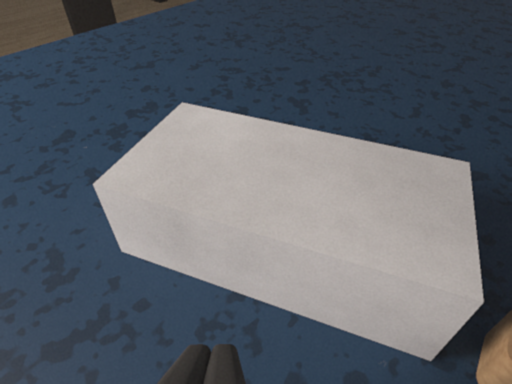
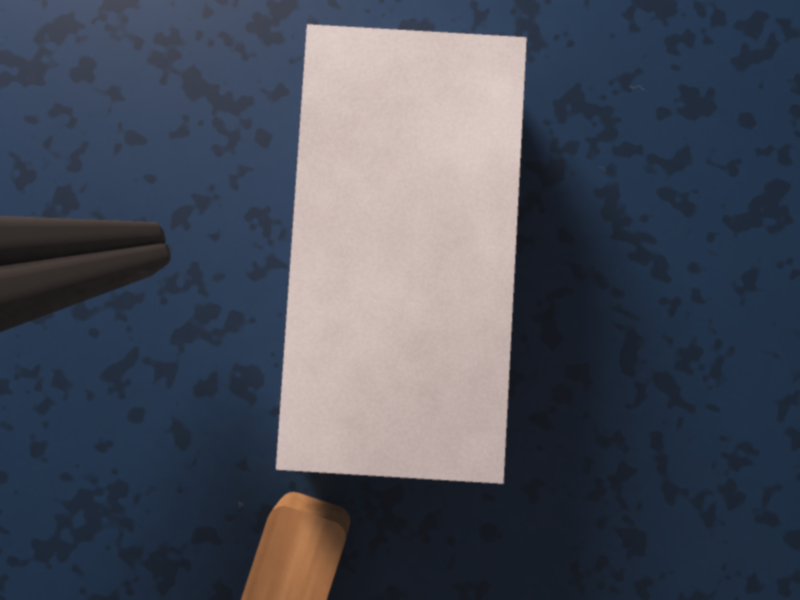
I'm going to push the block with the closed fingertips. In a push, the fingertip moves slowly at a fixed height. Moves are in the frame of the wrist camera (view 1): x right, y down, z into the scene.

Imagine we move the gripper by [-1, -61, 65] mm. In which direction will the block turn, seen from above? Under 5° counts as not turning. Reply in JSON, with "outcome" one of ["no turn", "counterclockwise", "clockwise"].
{"outcome": "clockwise"}

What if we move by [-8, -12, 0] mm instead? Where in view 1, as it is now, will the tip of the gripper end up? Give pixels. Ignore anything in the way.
[181, 325]

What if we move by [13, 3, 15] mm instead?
[263, 357]

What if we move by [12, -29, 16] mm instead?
[259, 248]
